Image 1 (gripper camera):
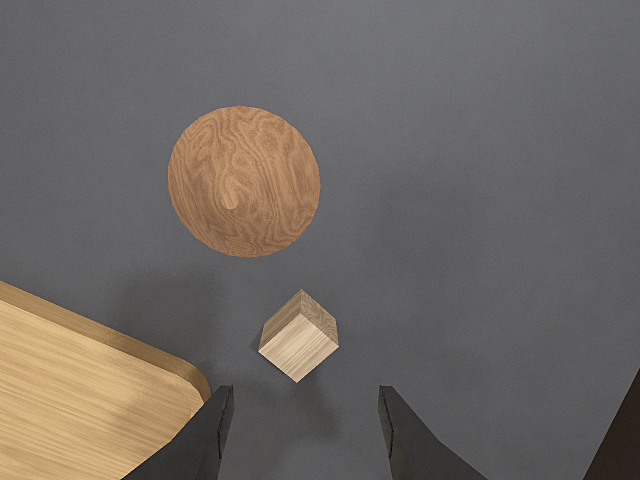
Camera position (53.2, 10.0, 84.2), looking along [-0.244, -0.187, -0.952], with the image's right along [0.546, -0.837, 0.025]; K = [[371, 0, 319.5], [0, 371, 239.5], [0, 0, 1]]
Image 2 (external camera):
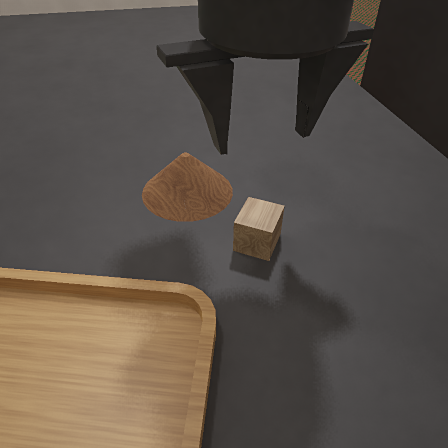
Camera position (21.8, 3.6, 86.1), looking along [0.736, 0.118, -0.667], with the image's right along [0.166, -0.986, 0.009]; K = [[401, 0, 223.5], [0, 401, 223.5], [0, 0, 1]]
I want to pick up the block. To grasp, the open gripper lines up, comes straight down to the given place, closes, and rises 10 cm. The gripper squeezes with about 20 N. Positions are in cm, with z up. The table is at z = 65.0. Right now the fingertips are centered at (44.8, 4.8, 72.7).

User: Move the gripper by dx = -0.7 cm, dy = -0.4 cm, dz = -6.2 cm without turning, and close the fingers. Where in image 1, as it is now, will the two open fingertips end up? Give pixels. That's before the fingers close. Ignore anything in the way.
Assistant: (257, 327) and (357, 328)

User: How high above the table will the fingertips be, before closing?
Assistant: 1.5 cm

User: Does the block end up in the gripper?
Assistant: Yes
